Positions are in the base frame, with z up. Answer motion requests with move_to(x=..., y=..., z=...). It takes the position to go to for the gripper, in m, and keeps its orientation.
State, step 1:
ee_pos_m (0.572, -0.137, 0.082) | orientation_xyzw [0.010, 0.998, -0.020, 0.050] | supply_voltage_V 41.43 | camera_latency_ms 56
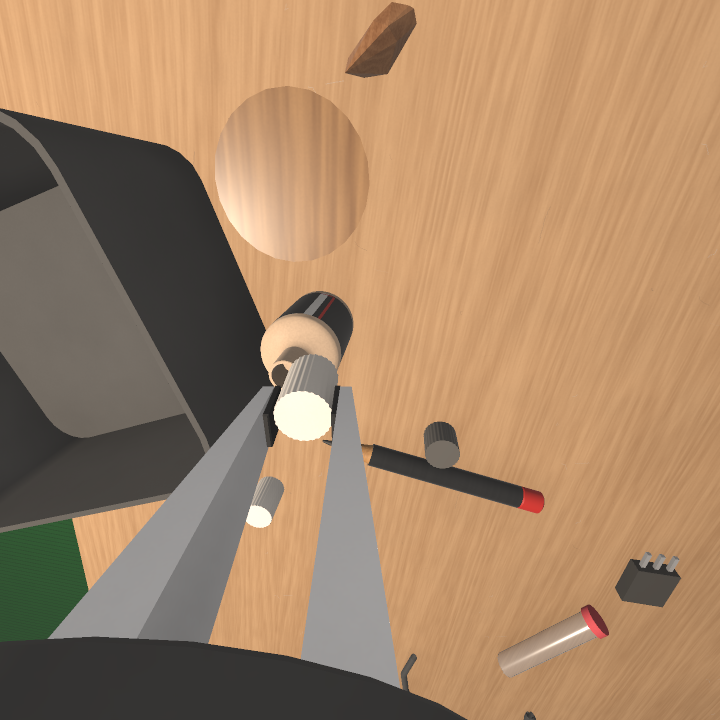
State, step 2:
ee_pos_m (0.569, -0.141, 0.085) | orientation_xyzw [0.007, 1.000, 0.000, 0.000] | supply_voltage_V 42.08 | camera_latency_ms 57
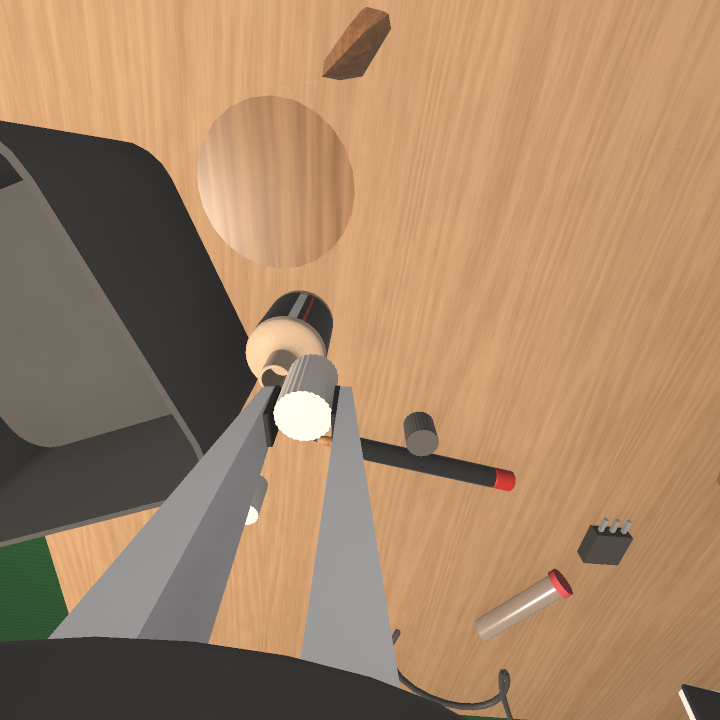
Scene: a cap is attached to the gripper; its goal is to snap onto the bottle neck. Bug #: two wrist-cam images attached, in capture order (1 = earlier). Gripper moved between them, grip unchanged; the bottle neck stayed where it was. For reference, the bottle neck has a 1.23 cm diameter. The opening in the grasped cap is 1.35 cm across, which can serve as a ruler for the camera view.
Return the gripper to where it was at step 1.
move_to(x=0.572, y=-0.137, z=0.082)
